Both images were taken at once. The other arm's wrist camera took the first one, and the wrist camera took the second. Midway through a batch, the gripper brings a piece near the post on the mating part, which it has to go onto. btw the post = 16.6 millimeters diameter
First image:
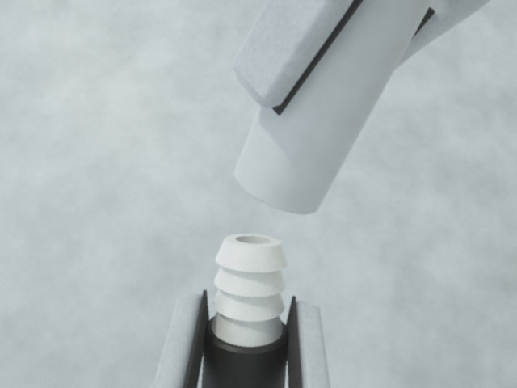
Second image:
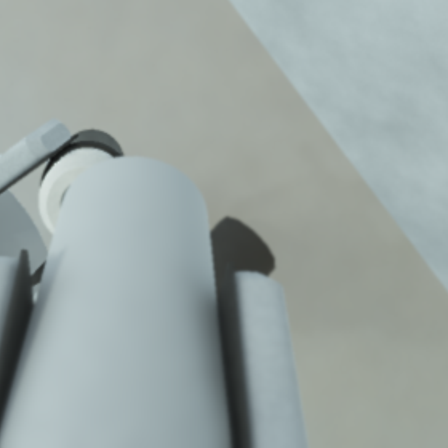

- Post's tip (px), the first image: (253, 239)
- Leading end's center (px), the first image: (276, 188)
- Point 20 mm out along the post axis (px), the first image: (259, 151)
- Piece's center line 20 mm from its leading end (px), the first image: (312, 111)
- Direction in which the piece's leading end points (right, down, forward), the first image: [-0.37, 0.84, 0.40]
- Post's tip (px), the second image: (84, 204)
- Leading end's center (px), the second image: (134, 217)
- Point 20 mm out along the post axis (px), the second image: (79, 228)
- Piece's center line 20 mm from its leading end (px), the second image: (125, 321)
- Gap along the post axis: 11.8 mm
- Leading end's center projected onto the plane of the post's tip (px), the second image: (130, 204)
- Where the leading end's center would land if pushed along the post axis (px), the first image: (273, 235)
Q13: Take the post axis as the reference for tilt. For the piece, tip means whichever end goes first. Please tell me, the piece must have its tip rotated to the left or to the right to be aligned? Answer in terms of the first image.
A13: To the right.
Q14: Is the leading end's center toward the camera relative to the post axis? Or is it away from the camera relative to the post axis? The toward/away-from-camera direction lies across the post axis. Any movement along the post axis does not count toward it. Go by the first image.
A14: Away
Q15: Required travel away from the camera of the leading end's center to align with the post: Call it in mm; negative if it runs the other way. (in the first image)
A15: -6.5
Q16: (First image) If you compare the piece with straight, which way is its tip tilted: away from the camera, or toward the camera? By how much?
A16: Away from the camera, 21 degrees
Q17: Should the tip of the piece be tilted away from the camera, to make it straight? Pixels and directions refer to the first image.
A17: No
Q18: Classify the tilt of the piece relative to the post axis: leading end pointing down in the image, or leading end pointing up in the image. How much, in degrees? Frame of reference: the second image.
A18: 27° up
